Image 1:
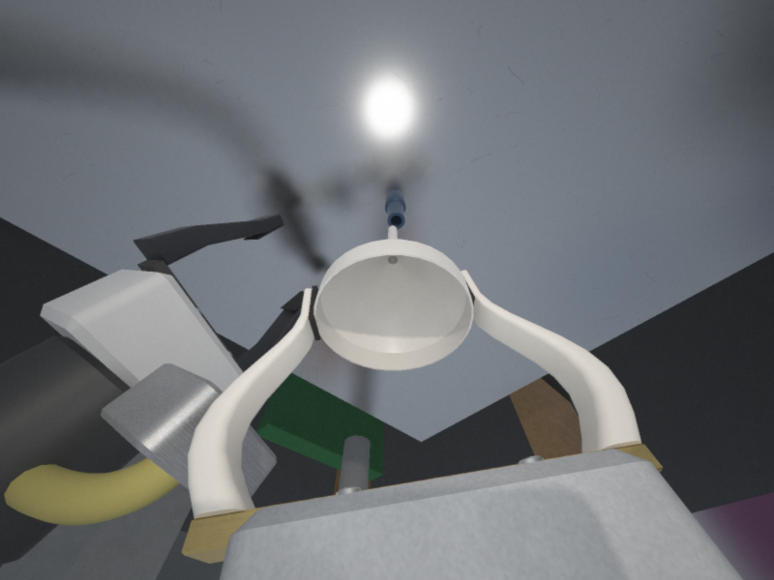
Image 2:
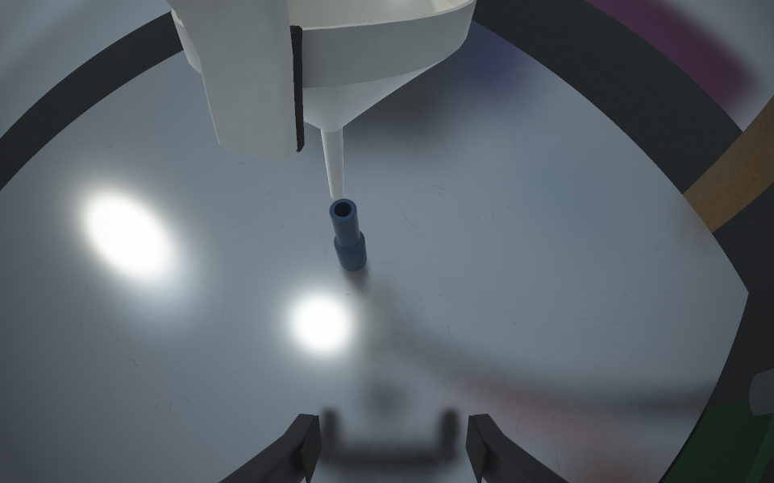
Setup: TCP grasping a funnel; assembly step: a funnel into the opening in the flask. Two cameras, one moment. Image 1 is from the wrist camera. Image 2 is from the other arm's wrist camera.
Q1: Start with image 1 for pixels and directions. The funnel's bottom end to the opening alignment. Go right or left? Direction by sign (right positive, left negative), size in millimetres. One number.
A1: 2.7

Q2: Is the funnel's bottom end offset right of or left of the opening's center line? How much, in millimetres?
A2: 2.7 mm left

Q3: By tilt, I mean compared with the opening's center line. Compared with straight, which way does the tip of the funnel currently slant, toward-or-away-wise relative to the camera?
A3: Toward the camera

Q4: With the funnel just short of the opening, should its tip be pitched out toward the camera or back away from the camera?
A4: Back away from the camera

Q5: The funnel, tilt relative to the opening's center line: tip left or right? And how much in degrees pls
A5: 1° right

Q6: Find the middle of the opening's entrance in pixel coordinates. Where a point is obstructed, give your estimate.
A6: (396,220)

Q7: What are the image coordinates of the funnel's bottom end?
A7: (392,229)

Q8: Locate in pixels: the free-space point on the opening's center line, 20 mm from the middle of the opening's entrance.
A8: (396,231)

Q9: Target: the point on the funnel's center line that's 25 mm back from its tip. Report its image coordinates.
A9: (392,248)

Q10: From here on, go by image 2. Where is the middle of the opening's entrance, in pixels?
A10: (342,209)

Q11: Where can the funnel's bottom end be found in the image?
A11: (337,194)

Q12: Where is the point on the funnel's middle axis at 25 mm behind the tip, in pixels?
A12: (333,152)

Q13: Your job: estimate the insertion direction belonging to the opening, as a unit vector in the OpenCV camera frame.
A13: [-0.03, 0.46, 0.89]

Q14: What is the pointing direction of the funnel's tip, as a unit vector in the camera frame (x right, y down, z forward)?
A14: [-0.09, 0.44, 0.89]

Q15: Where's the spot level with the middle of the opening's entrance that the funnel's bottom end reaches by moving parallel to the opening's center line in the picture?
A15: (341,214)

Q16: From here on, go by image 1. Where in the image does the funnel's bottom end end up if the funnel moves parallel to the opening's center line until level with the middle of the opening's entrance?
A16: (392,221)

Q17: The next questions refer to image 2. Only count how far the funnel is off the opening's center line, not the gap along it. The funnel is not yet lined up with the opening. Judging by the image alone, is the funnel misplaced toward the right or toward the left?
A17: Toward the left

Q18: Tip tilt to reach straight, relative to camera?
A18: 2° toward the camera.

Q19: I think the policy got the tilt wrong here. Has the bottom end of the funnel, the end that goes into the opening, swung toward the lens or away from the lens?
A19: away

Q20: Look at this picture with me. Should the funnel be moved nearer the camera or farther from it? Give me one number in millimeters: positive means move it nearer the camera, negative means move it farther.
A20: -2.6 mm

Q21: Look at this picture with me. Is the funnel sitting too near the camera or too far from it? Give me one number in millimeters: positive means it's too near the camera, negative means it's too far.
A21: +2.6 mm
